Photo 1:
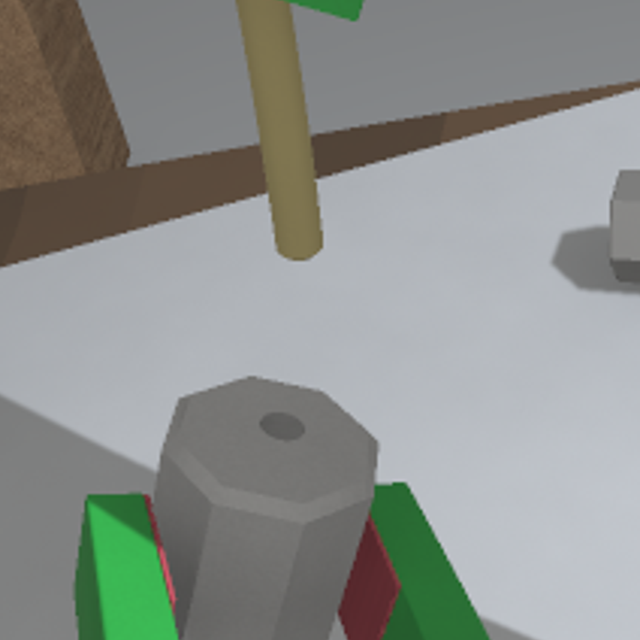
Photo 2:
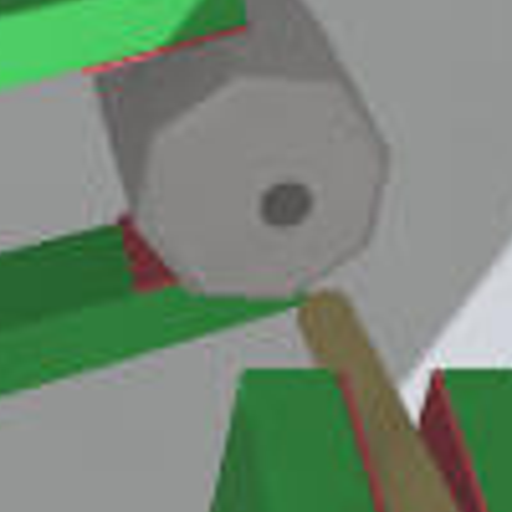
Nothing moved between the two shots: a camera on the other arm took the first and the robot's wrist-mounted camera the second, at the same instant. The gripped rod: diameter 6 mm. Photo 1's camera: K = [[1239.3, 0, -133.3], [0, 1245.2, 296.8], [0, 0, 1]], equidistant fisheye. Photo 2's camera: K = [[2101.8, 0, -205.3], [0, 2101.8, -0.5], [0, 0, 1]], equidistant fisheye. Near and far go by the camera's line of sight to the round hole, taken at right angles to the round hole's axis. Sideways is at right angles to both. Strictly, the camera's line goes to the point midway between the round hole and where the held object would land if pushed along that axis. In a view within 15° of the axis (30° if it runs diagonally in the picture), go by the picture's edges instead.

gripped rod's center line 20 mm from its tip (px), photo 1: [280, 107]
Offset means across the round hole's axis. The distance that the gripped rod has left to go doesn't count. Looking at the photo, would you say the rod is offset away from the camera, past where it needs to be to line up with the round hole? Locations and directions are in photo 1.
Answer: No
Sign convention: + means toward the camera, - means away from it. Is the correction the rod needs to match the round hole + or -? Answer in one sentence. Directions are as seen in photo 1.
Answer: The correction is -.
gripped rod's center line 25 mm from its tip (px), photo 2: [359, 388]
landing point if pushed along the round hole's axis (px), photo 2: [271, 187]
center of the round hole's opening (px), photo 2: [286, 205]
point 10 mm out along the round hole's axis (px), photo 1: [295, 365]
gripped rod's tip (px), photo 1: [300, 251]
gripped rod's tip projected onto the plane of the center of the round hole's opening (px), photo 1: [264, 432]
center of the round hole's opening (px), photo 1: [282, 426]
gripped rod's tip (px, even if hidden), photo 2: [324, 313]
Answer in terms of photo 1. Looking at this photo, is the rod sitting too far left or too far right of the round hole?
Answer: It's sitting too far left.
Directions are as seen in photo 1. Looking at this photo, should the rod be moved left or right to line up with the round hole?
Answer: It should be moved right.
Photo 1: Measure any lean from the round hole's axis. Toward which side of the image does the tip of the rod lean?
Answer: Right
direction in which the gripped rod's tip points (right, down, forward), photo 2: [0.11, -0.14, 0.98]
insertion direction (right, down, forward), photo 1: [0.01, 0.85, 0.53]
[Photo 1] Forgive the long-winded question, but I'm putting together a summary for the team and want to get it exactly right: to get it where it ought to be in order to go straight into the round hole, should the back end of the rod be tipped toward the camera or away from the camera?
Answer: Away
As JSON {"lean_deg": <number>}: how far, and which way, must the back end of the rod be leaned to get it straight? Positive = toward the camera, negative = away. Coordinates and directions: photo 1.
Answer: {"lean_deg": -8}
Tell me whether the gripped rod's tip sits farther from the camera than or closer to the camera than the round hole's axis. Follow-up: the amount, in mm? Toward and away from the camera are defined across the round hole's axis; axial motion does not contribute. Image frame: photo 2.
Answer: 3 mm closer
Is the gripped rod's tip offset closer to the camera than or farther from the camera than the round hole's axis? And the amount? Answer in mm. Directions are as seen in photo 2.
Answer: 3 mm closer
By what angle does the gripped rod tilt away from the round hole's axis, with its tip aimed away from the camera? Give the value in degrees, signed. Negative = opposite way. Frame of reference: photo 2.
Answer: 17
